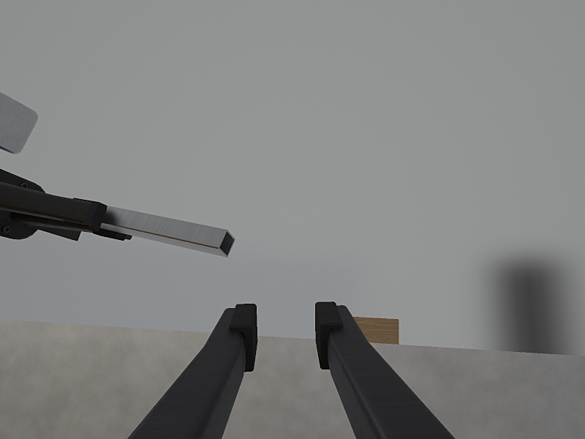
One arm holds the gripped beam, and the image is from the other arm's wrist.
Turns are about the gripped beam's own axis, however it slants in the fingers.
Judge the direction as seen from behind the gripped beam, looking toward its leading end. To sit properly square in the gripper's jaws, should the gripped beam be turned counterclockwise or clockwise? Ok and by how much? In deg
Clockwise, 13°

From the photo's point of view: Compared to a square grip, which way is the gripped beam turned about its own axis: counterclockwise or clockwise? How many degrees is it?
Clockwise, 13°
